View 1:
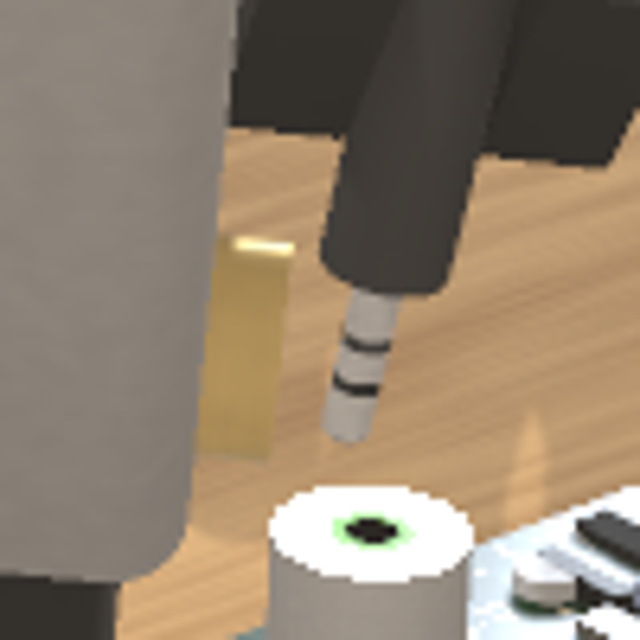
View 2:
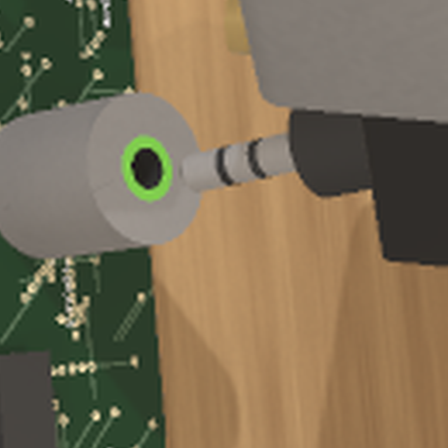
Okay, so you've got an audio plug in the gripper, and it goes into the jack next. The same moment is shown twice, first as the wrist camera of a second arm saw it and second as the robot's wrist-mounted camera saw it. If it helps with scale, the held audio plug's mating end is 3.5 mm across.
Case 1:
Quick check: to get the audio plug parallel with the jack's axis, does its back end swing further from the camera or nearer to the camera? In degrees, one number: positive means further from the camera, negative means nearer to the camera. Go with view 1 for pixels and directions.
4
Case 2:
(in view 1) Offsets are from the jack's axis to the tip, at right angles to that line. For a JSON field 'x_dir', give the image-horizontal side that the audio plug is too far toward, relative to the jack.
left
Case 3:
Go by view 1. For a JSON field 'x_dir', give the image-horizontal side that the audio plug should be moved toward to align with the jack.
right
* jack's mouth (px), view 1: (371, 531)
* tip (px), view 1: (343, 434)
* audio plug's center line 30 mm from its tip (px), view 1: (431, 61)
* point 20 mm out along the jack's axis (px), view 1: (385, 277)
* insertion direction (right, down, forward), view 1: [0.00, 0.91, 0.41]
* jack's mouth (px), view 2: (147, 168)
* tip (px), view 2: (189, 174)
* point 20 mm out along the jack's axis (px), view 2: (304, 141)
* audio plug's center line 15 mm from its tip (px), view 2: (328, 143)
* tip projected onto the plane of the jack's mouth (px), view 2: (133, 183)
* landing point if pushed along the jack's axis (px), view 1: (339, 527)
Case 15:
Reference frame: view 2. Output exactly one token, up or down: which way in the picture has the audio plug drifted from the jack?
down
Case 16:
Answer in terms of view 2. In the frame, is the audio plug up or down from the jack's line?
It's down from the line in the frame.
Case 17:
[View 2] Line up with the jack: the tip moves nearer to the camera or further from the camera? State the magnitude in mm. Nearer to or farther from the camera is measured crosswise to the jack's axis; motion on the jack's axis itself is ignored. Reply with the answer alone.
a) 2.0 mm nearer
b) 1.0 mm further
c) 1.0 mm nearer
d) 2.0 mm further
d
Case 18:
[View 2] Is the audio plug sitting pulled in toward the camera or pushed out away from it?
Pulled in toward the camera, 2.0 mm.
